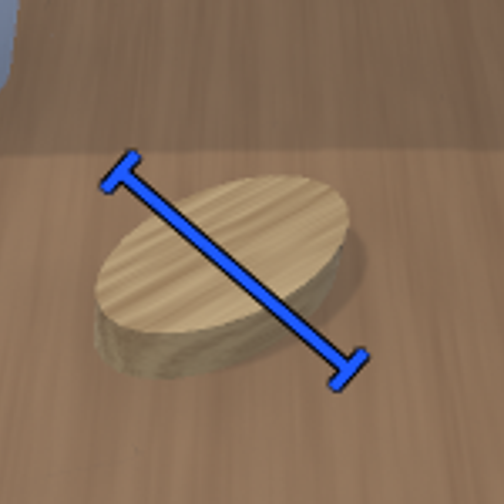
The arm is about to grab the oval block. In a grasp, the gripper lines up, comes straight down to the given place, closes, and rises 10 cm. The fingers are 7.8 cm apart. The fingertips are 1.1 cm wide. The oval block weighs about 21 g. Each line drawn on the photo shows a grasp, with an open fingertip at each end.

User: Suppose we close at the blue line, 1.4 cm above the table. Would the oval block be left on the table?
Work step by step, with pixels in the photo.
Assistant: Open fingertips: (120, 171) and (348, 369)
Way in: clear.
The fingers overlap it by 0.3 cm from their tips.
Width at the pads: 3.6 cm
Once gripped, the pads press on it head-on.
Weight: about 21 g
Center of mass: (222, 273), 0.1 cm horizontally from the middle of where it's gripped
The pads can hold that.
Answer: No
